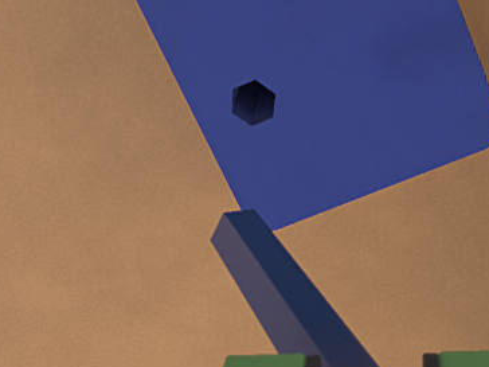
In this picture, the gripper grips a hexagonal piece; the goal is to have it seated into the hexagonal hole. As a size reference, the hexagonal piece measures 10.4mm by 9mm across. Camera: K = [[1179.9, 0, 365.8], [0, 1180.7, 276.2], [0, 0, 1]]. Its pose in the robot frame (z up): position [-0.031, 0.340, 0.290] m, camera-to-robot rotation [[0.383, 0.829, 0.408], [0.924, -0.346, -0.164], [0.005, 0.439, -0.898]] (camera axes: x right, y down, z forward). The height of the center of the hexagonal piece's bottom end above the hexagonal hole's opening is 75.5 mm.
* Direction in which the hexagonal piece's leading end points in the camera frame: [-0.29, -0.31, 0.91]
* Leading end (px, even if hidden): [240, 235]
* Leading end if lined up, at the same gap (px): [216, 241]

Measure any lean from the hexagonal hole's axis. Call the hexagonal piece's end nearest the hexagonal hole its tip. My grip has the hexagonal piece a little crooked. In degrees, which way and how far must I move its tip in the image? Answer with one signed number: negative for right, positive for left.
-14°

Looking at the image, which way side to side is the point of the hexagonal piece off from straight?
Left

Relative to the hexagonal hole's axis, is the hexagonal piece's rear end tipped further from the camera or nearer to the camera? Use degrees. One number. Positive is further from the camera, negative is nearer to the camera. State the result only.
-12

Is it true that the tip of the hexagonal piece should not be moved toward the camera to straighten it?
No
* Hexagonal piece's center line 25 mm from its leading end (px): [272, 281]

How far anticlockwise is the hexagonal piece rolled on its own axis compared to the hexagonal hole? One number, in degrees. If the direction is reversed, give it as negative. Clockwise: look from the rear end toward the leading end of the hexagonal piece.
-21

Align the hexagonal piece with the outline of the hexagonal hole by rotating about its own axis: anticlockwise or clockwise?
Anticlockwise

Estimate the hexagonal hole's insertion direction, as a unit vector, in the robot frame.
[0.00, 0.00, -1.00]

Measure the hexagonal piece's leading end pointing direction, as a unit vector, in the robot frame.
[0.01, -0.31, -0.95]
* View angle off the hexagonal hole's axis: 18°
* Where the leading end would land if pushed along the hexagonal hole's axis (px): [270, 98]

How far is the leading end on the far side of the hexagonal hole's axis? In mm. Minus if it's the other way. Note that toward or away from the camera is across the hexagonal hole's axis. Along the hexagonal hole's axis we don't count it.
-2.2

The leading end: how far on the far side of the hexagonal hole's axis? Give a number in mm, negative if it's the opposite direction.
-2.2
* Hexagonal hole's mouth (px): [253, 103]

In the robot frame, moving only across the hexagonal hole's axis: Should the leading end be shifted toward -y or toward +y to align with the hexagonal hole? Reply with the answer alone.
-y
